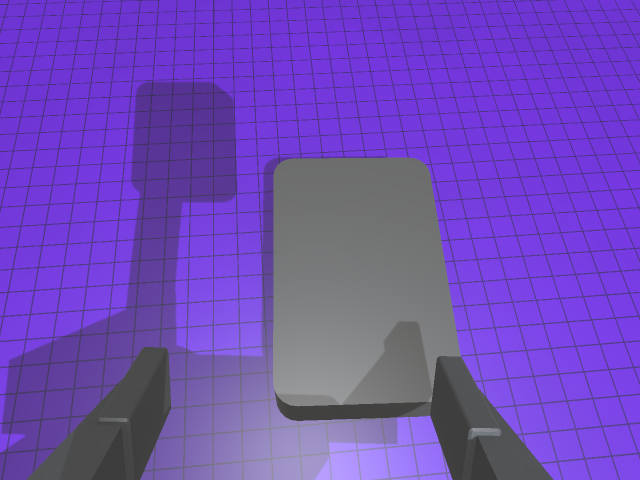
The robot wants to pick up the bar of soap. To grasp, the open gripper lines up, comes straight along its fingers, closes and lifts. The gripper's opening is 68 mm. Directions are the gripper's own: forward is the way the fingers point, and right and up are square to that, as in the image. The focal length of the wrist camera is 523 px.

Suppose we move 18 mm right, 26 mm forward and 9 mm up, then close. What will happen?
It slips out as the fingers close.

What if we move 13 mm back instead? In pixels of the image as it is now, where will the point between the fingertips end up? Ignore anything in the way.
(301, 412)

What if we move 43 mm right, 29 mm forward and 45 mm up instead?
(459, 194)
